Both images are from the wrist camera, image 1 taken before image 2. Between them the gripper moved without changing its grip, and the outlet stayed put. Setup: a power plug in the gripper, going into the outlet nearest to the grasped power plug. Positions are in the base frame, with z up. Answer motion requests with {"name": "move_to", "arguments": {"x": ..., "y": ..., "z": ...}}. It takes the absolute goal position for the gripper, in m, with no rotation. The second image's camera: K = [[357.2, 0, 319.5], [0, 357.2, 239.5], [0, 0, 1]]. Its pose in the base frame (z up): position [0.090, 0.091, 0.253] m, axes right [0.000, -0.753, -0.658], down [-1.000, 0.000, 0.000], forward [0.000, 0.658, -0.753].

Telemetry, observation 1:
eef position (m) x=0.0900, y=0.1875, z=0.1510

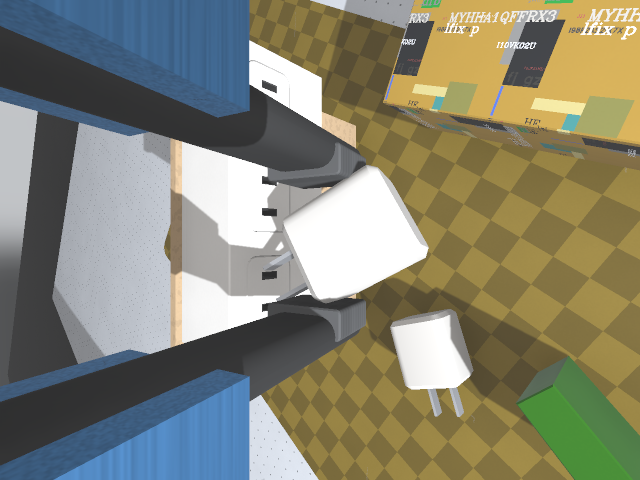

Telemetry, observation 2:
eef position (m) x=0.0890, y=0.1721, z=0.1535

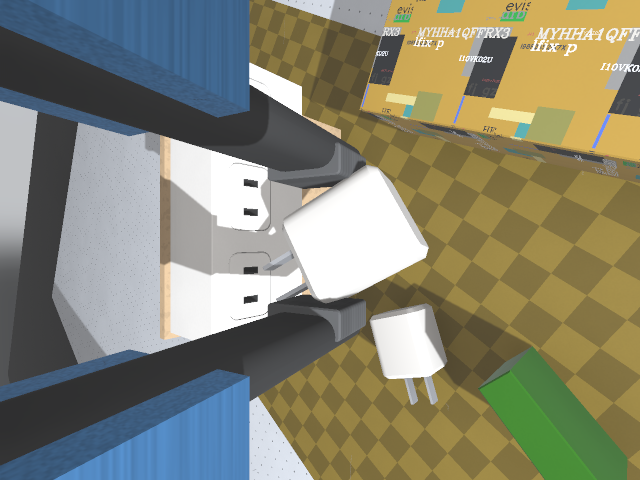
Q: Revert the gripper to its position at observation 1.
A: {"name": "move_to", "arguments": {"x": 0.0900, "y": 0.1875, "z": 0.1510}}
